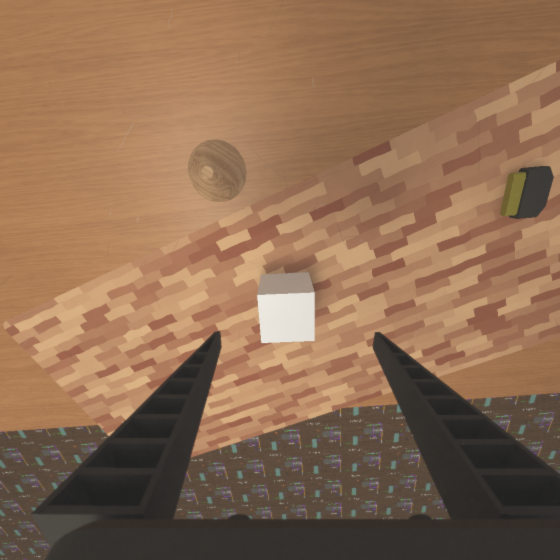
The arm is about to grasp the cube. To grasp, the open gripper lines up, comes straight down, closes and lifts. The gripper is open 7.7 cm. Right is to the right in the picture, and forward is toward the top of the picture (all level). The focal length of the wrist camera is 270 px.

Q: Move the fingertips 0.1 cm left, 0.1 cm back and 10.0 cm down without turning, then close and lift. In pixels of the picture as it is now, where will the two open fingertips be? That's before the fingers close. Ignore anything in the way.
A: [242, 271] and [333, 272]

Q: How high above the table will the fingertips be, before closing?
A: 1.4 cm

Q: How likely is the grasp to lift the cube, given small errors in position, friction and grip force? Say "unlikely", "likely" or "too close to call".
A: unlikely

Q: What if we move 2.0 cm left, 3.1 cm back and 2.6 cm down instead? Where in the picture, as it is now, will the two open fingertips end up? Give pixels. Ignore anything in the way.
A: [202, 356] and [322, 356]

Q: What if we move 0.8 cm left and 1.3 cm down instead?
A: [211, 325] and [351, 326]
